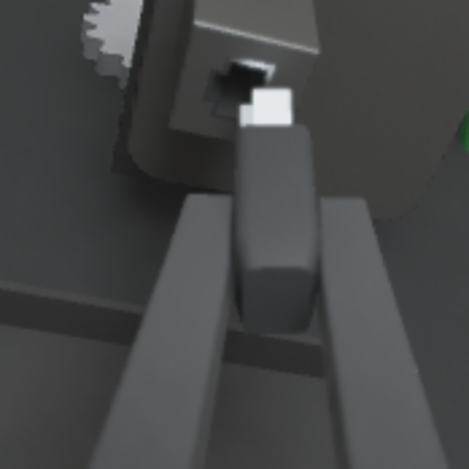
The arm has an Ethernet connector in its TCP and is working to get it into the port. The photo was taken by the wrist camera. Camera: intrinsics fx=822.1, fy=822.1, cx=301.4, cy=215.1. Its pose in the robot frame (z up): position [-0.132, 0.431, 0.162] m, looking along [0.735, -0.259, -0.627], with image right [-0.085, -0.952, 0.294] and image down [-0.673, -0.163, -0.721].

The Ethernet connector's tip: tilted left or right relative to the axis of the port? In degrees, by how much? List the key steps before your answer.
Tip at (270, 115)
30 mm back along its center line: (274, 220)
If it were straight, that would be at (277, 221)
The difference has a component of 2.8 px left
At about 6.13 px/mm, that's 2.8 / 6.13 = 0.5 mm
Its back end leans asin(0.5 / 30) = 1° that way, so its tip points right
Answer: Right, 1°
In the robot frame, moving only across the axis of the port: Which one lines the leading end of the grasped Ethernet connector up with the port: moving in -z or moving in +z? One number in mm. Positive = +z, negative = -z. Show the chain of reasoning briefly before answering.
Move right ≈ -5.4 mm, along [-0.02, -0.96, 0.29]
Move away from the camera ≈ -3.3 mm, along [-0.01, -0.29, -0.96]
z: -5.4 × 0.29 + -3.3 × -0.96 = 1.6 mm
Answer: 1.6
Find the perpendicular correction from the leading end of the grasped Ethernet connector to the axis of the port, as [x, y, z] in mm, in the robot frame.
[0.1, 6.1, 1.6]
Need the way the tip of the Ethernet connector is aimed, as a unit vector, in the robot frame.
[1.00, -0.04, 0.00]
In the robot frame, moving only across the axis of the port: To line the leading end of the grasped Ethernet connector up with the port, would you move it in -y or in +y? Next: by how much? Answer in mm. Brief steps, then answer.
Move right ≈ -5.4 mm, along [-0.02, -0.96, 0.29]
Move away from the camera ≈ -3.3 mm, along [-0.01, -0.29, -0.96]
y: -5.4 × -0.96 + -3.3 × -0.29 = 6.1 mm
Answer: +y, 6.1 mm
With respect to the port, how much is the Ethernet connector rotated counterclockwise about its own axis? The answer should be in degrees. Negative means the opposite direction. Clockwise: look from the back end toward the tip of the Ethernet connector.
15
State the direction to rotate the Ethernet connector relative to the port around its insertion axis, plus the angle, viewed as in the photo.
clockwise, 15°
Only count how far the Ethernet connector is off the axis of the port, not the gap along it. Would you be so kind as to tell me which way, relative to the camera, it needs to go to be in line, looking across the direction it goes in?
Toward the camera
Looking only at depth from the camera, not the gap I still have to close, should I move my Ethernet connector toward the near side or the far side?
Toward the near side.
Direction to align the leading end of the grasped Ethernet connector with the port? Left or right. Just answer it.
Left
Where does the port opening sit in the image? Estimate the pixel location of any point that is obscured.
(241, 91)
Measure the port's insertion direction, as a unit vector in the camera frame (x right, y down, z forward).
[-0.06, -0.67, 0.74]
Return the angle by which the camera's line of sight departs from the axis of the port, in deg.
33°
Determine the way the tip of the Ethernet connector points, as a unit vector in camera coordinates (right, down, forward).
[-0.05, -0.66, 0.75]
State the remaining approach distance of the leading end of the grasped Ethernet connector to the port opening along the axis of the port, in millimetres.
3.3 mm
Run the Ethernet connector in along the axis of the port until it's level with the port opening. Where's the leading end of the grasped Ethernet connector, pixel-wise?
(270, 105)
